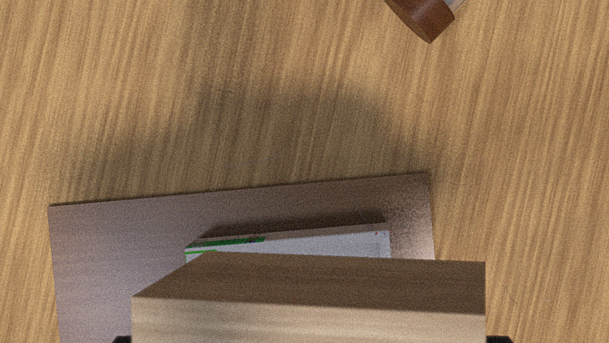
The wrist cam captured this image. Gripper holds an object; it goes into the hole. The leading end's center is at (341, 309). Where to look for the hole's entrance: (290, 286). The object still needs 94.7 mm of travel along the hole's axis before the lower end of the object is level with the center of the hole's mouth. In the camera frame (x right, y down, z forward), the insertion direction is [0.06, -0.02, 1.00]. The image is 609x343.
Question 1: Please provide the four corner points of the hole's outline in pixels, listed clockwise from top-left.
(196, 257), (379, 242), (385, 316), (203, 330)
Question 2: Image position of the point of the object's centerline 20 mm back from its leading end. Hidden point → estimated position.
(322, 339)
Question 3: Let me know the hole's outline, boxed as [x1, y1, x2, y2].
[196, 242, 385, 330]
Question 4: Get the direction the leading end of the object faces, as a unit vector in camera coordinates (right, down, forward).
[0.21, -0.07, 0.98]
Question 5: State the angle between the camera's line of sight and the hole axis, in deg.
13°
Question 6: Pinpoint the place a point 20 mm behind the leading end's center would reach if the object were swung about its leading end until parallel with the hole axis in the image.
(338, 334)
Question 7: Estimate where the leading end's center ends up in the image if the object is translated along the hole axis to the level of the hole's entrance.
(348, 242)
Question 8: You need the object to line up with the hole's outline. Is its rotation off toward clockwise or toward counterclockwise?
It's off toward clockwise.
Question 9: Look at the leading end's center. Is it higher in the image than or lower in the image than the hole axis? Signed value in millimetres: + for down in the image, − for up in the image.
-15
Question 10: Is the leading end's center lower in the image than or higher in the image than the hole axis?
higher
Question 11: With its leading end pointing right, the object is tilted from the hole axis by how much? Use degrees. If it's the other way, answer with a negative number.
+9
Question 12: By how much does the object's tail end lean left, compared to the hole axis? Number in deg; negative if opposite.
+9
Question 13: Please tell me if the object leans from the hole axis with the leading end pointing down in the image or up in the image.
up
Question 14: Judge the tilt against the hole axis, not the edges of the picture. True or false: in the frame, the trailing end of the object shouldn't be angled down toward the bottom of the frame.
True
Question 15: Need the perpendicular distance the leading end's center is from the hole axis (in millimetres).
24 mm
